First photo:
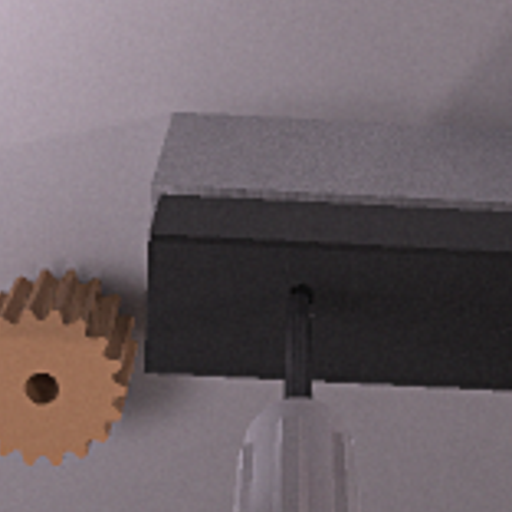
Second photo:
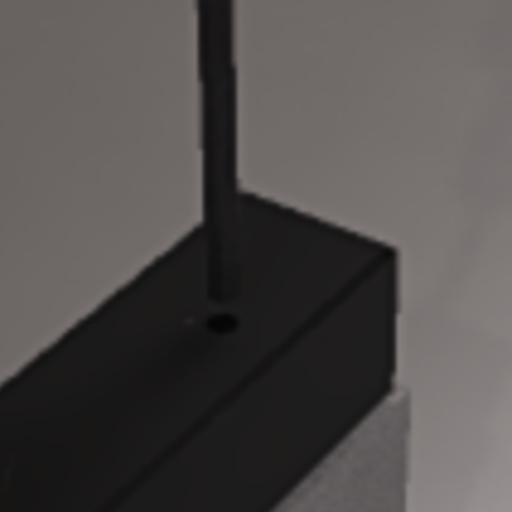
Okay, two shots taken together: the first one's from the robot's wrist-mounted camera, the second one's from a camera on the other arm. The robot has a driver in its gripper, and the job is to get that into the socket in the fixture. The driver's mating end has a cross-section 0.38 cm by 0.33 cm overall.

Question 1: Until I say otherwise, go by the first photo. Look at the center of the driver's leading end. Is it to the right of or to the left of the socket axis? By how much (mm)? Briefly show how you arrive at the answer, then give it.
Leading end at (298, 303), socket at (302, 295)
Gap along the axis ≈ 3.5 mm
Pushed straight in, it lands at (298, 295)
Its miss has a component of 3.8 px to the left
Scale that way ≈ 6.45 px/mm
Offset = 3.8 / 6.45 = 0.6 mm
Answer: Left, 0.6 mm
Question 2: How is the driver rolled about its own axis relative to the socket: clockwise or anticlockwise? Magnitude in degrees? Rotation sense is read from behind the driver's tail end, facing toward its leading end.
Unclear from this view: somewhere between 15° clockwise and 19° anticlockwise. I'd look again from closer, or from another side.
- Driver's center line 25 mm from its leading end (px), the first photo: (298, 366)
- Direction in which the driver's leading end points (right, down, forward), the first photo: [0.00, -0.23, 0.97]
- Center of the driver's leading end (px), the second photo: (223, 295)
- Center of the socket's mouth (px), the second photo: (222, 323)
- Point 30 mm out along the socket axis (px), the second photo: (215, 93)
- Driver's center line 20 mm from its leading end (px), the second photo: (219, 144)
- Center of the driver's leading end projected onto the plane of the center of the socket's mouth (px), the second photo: (224, 320)
